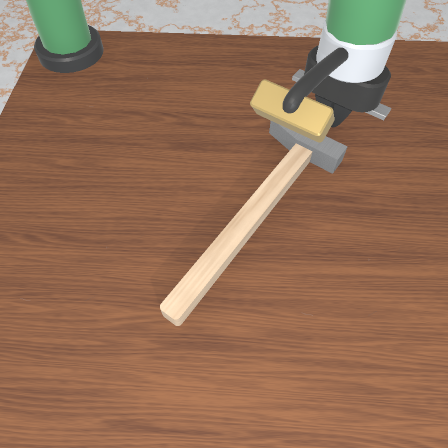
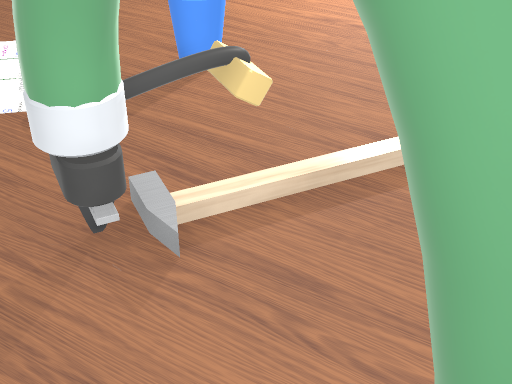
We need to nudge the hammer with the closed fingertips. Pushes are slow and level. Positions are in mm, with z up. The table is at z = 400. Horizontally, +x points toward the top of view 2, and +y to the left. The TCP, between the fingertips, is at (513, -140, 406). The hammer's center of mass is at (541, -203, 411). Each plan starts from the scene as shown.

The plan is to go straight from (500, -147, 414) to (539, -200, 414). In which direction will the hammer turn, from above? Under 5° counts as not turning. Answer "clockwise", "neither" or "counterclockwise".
neither

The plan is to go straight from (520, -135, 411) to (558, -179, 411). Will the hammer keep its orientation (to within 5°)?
No.

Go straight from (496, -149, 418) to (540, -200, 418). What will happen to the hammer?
It slides along with almost no turn.

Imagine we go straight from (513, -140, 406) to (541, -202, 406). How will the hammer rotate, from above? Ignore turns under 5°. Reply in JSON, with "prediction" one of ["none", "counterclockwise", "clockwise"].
{"prediction": "none"}

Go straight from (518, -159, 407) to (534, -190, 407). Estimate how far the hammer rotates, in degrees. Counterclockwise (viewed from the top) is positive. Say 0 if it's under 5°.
0

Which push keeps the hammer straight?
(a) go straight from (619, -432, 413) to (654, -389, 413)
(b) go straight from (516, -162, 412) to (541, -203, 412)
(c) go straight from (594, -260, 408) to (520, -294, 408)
(b)

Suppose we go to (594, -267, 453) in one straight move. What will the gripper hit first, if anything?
The hammer

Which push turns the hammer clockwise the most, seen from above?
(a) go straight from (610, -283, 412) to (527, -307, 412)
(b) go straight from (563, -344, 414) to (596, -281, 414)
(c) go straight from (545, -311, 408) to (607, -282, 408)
(a)

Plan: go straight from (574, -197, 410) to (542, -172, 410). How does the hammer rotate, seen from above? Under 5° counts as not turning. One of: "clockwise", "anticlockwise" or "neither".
anticlockwise

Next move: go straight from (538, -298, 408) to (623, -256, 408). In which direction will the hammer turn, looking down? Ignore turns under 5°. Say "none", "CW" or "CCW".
CCW

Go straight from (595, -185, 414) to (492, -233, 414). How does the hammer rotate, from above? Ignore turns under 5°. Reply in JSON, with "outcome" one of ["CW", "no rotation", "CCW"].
{"outcome": "CW"}

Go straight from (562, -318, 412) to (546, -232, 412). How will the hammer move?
It slides, and turns counterclockwise by about 15° (seen from above).
